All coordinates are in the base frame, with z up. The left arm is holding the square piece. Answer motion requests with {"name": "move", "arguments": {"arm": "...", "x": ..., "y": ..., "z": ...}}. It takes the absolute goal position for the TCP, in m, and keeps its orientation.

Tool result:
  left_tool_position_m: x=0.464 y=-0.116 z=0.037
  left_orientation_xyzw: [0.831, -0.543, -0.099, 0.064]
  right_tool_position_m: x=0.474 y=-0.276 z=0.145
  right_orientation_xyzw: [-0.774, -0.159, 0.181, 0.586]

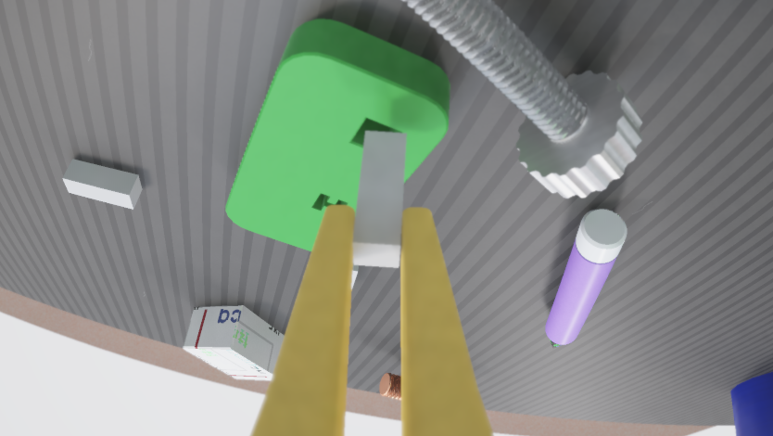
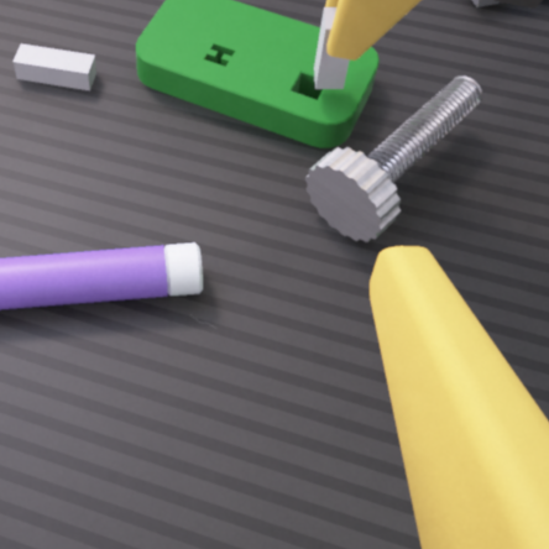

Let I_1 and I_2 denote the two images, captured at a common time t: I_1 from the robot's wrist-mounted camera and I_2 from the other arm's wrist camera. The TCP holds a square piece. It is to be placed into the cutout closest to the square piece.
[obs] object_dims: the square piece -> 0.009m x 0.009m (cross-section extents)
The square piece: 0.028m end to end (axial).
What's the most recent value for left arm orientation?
[0.831, -0.543, -0.099, 0.064]
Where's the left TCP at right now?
x=0.464 y=-0.116 z=0.037
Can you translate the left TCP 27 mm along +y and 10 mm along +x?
{"name": "move", "arguments": {"arm": "left", "x": 0.474, "y": -0.089, "z": 0.037}}
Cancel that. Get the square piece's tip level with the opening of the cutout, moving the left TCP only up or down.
{"name": "move", "arguments": {"arm": "left", "x": 0.464, "y": -0.116, "z": 0.030}}
